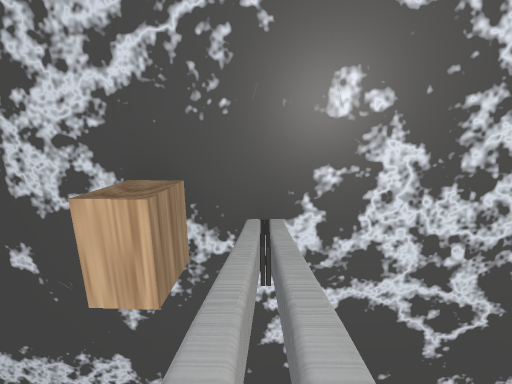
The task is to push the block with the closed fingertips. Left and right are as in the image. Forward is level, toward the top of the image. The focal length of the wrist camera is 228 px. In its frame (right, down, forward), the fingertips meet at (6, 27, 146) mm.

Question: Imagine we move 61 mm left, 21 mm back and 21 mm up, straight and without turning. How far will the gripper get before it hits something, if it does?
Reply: About 43 mm

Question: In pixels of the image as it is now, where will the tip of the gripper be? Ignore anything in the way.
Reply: (160, 280)

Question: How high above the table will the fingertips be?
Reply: 27 mm

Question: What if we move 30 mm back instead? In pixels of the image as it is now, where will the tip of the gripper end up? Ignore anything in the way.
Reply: (264, 275)
